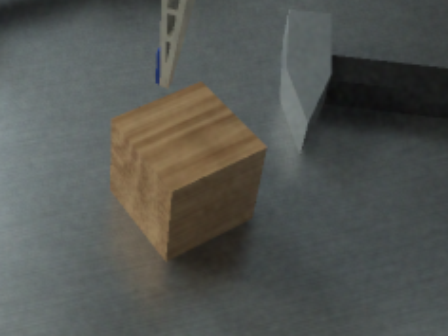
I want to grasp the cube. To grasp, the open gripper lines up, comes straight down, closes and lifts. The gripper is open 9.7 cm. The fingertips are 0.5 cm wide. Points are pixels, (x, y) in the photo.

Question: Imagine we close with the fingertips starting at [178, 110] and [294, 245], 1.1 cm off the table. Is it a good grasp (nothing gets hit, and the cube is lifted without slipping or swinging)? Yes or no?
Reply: Yes
